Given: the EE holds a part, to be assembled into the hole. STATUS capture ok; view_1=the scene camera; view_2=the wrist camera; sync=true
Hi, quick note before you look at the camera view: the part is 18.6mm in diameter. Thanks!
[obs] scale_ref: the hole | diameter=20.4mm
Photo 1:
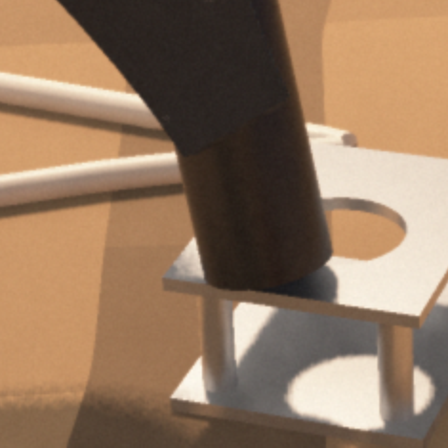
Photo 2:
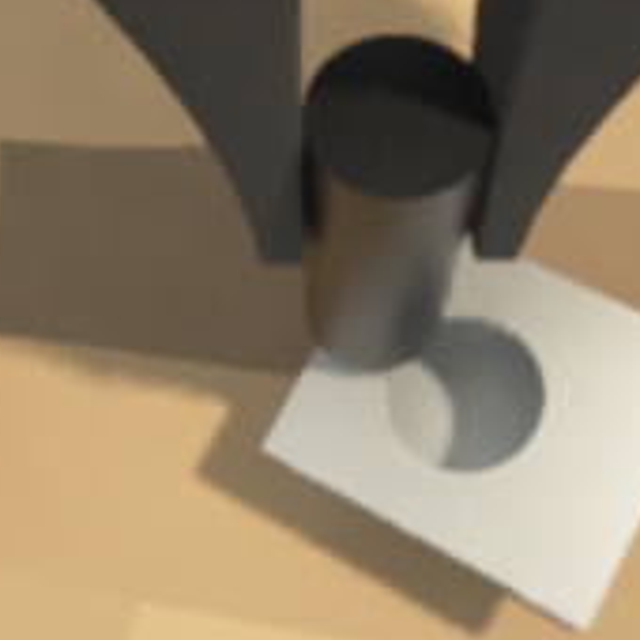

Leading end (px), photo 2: [374, 303]

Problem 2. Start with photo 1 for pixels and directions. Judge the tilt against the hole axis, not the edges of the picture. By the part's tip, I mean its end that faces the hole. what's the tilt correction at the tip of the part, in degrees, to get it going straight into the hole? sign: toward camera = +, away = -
-8°

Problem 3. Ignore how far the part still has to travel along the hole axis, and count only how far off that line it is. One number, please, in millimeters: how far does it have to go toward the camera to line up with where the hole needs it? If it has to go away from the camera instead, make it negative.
-12.6 mm

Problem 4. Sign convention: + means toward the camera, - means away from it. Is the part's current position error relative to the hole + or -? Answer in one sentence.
The error is +.
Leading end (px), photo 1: [268, 263]
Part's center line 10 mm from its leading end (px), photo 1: [253, 196]
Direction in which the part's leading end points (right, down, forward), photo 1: [0.21, 0.95, 0.21]
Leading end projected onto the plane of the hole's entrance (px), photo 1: [269, 276]
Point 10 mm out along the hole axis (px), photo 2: [460, 377]

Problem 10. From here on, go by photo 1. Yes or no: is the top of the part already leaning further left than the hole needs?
yes

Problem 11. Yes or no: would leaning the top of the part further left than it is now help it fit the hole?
no
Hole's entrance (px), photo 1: [336, 230]
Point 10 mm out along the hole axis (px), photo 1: [334, 168]
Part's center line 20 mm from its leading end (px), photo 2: [382, 237]
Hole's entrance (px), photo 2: [463, 392]

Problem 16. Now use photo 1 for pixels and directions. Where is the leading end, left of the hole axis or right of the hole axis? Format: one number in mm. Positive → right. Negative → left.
-9.9

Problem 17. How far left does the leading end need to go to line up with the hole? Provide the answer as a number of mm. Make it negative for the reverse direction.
-9.9
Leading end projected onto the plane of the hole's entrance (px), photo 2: [376, 307]

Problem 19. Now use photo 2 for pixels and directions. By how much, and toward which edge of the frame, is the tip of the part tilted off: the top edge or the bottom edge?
8° toward the bottom edge

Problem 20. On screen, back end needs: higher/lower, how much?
Lower, 8°
